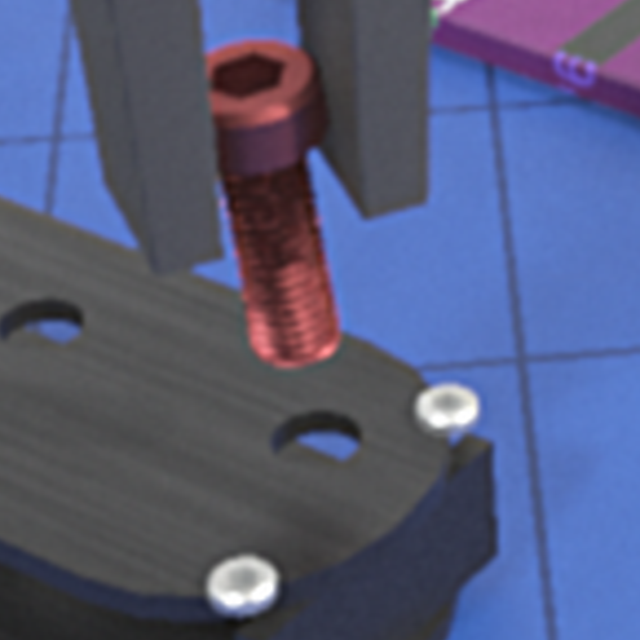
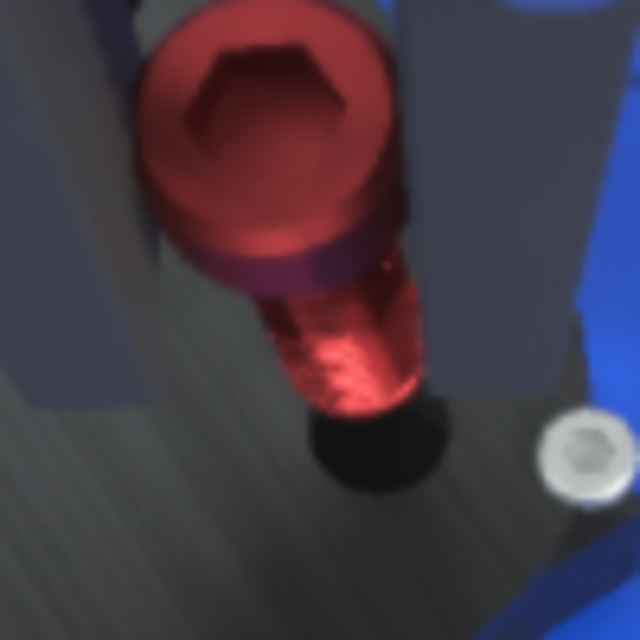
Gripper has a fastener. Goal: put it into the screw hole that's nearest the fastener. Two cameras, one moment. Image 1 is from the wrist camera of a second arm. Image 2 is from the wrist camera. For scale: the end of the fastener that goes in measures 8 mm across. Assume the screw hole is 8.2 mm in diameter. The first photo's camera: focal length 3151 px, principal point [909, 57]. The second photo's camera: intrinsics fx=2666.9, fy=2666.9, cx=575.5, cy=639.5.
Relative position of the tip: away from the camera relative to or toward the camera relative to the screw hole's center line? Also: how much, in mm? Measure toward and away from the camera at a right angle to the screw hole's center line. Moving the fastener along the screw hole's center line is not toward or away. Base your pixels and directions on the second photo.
0 mm
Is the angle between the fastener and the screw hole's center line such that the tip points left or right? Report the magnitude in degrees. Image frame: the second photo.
Right, 4.9°
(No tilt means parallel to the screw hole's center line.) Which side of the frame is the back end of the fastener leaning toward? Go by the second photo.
Left
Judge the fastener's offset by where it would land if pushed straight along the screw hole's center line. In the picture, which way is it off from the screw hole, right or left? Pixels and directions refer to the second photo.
left
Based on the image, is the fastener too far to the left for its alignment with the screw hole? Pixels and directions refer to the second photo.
Yes
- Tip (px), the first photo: [297, 340]
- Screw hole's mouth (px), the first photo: [316, 438]
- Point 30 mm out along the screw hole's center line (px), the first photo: [289, 161]
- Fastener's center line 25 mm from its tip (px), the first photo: [253, 113]
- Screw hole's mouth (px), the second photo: [378, 426]
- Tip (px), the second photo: [355, 348]
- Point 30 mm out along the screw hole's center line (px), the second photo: [350, 200]
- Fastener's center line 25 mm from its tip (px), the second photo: [278, 150]
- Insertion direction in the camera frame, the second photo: [-0.03, 0.27, 0.96]
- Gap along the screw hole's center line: 11 mm
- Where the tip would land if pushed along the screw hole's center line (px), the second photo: [366, 420]
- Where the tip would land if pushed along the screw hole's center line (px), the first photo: [307, 438]
